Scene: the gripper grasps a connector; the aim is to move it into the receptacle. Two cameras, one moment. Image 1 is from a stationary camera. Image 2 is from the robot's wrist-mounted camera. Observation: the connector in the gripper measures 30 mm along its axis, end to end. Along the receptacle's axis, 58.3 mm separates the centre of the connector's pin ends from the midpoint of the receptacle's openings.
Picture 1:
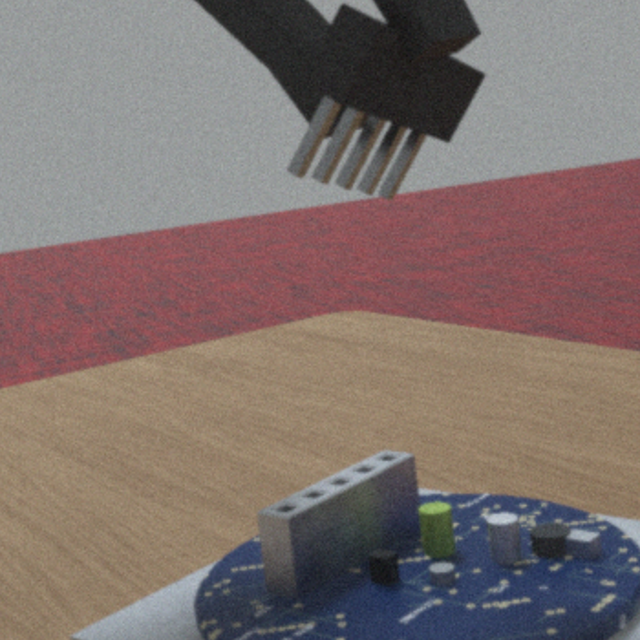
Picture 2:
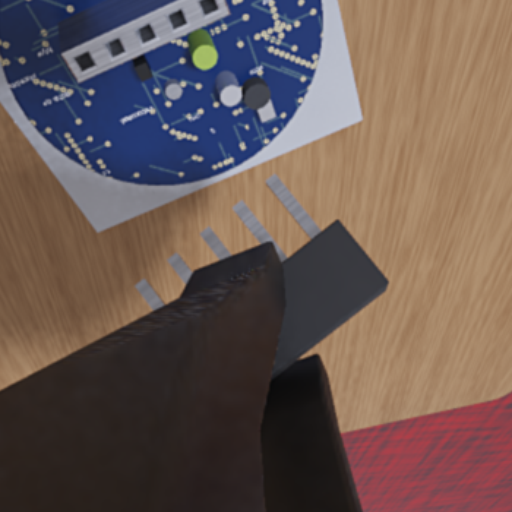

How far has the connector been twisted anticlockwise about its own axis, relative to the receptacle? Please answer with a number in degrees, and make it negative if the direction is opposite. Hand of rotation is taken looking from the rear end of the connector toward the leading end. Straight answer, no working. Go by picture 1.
4
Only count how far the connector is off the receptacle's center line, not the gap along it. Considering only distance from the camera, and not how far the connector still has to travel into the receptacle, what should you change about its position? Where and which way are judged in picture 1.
Move it farther from the camera
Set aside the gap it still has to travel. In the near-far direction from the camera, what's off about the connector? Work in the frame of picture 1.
It's too near the camera.
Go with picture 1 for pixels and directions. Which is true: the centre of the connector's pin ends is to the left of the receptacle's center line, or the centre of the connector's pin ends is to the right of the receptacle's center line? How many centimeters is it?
right, 0.74 cm
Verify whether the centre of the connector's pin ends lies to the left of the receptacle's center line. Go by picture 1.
no
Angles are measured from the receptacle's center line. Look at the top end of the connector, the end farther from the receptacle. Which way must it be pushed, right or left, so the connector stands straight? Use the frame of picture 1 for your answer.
Left
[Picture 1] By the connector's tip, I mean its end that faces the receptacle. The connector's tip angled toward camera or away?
away
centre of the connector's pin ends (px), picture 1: (342, 186)
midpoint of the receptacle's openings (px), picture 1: (339, 480)
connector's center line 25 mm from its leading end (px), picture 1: (405, 66)
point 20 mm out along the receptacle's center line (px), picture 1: (327, 382)
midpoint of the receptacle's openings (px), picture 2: (146, 35)
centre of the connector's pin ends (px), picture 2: (205, 231)
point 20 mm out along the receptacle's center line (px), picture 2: (158, 79)
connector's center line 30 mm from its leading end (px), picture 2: (300, 353)
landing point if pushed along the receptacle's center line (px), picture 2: (162, 75)
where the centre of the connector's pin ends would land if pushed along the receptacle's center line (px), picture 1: (378, 488)
